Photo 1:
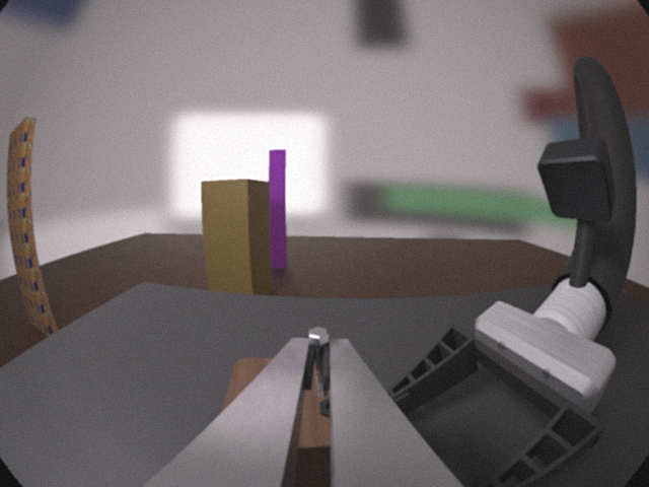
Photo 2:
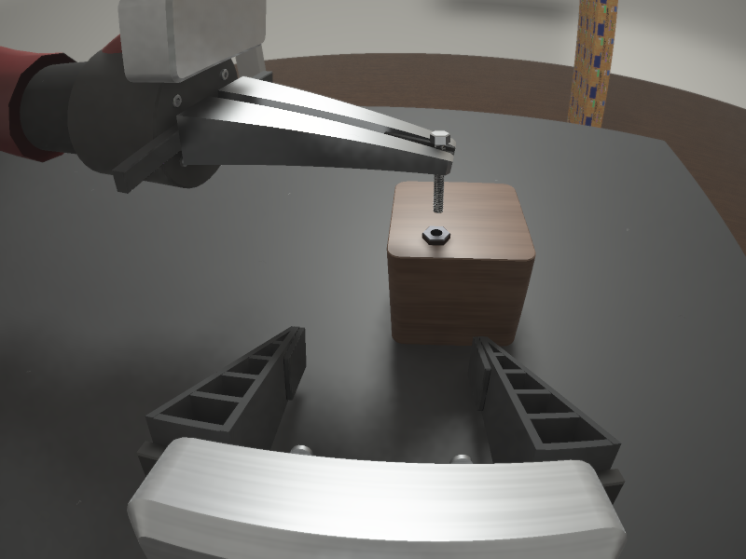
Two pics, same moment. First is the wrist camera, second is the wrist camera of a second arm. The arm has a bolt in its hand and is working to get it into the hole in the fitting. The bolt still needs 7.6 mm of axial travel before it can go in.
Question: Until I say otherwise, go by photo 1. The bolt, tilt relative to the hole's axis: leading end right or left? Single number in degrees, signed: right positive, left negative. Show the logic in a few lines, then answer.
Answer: Leading end at [323, 394]
30 mm back along its center line: [318, 334]
If it were straight, that would be at [324, 334]
The difference has a component of 5.7 px left
At about 2.99 px/mm, that's 5.7 / 2.99 = 1.9 mm
Its tail end leans asin(1.9 / 30) = 4° that way, so its leading end points right
Answer: 4
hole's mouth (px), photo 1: [331, 405]
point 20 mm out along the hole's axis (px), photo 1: [333, 372]
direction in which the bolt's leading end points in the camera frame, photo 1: [0.05, 0.98, 0.17]
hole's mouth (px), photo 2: [436, 232]
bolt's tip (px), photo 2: [438, 211]
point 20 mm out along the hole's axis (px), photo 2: [437, 187]
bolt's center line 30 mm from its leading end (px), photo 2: [440, 136]
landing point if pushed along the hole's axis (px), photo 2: [437, 227]
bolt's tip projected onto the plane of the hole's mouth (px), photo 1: [322, 405]
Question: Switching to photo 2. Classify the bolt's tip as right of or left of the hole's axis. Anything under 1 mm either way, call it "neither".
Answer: neither
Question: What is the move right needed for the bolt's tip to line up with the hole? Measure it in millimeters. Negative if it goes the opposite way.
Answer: -0.4
